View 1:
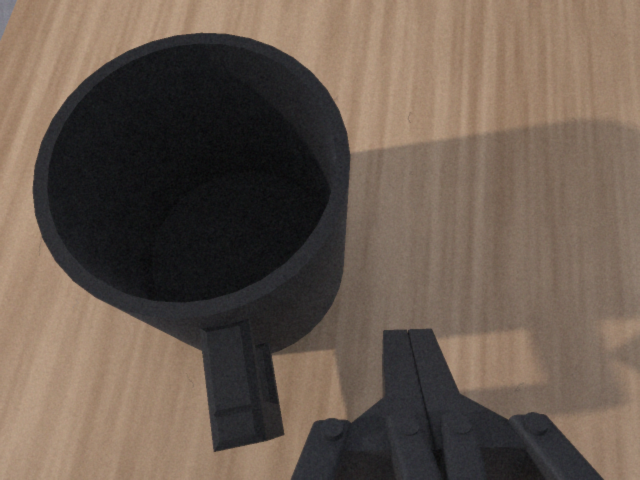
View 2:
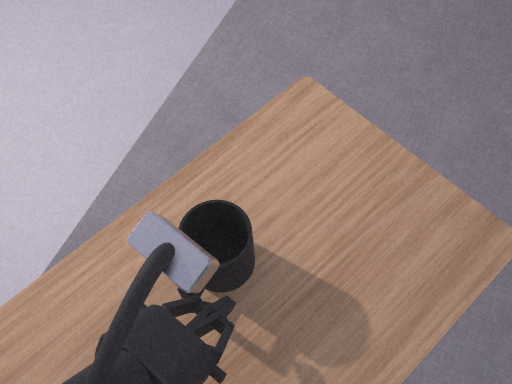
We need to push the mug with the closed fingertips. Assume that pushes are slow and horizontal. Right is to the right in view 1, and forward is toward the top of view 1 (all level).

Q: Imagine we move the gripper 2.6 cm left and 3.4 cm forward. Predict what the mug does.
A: It slides, and turns counterclockwise by about 5° (seen from above).

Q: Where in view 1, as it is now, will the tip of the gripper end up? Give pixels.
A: [308, 225]

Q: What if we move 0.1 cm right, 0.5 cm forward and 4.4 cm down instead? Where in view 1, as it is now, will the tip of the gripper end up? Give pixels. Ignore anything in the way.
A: [392, 350]

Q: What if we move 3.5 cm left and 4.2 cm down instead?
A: [288, 363]

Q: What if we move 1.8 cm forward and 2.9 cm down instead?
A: [391, 303]

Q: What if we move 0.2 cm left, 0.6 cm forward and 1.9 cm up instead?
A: [405, 308]

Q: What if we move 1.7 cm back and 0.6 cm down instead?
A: [407, 415]

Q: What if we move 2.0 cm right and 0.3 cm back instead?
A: [484, 359]
